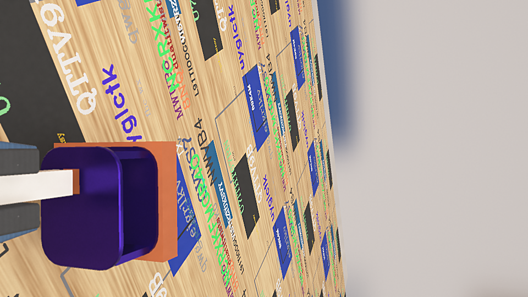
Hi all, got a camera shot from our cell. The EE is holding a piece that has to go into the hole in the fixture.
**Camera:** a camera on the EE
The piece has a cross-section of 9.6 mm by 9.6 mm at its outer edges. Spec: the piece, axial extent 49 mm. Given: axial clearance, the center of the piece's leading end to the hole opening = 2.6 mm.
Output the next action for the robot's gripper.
It's lined up and straight, so push it straight in.
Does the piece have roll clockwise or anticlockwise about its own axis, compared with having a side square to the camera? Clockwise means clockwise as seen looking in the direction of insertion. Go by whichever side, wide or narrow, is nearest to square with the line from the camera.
clockwise
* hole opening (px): (69, 181)
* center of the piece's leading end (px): (64, 182)
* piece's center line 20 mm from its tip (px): (17, 186)
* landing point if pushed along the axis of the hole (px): (69, 181)
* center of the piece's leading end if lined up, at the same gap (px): (64, 182)
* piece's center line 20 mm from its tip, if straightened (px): (17, 186)
